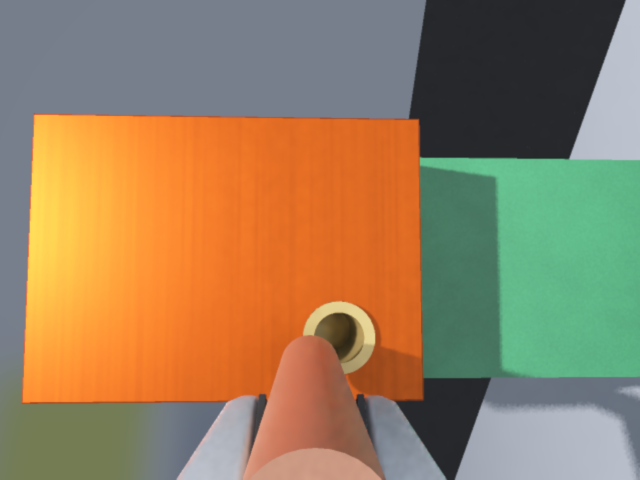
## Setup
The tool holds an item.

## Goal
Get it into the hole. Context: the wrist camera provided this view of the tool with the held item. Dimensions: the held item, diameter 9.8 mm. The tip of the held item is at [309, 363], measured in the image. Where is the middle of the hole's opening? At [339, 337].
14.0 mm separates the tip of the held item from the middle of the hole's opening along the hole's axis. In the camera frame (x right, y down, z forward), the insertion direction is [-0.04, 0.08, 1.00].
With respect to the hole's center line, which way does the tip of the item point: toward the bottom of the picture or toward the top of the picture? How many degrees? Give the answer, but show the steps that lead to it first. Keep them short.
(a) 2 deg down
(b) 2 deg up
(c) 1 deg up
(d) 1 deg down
Tip at [309, 363]
50 mm back along its center line: [313, 465]
If it were straight, that would be at [334, 444]
The difference has a component of 20.0 px toward the bottom of the picture
At about 13.17 px/mm, that's 20.0 / 13.17 = 1.5 mm
Its rear end leans asin(1.5 / 50) = 2° that way, so its tip points toward the top of the picture
=> b
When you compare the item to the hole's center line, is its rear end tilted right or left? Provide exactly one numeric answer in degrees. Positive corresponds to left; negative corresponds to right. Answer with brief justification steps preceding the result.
Tip at [309, 363]
50 mm back along its center line: [313, 465]
If it were straight, that would be at [334, 444]
The difference has a component of 21.3 px left
At about 12.8 px/mm, that's 21.3 / 12.8 = 1.7 mm
Its rear end leans asin(1.7 / 50) = 2° that way, so its tip points right
=> +2
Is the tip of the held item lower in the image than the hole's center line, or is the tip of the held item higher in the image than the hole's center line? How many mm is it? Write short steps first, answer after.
Tip at [309, 363], hole at [339, 337]
Gap along the axis ≈ 14.0 mm
Pushed straight in, it lands at [307, 354]
Its miss has a component of 16.9 px toward the bottom of the picture
Scale that way ≈ 5.16 px/mm
Offset = 16.9 / 5.16 = 3.3 mm
=> 3.3 mm lower
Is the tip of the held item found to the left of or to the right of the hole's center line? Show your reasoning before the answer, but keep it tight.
Tip at [309, 363], hole at [339, 337]
Gap along the axis ≈ 14.0 mm
Pushed straight in, it lands at [307, 354]
Its miss has a component of 32.1 px left
Scale that way ≈ 5.09 px/mm
Offset = 32.1 / 5.09 = 6.3 mm
=> Left
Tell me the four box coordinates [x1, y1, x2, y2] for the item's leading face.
[281, 335, 338, 392]
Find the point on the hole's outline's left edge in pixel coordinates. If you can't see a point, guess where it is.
[313, 337]
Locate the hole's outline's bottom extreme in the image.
[339, 363]
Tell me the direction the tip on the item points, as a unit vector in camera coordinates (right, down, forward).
[-0.01, 0.05, 1.00]
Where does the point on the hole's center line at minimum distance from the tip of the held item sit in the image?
[346, 344]
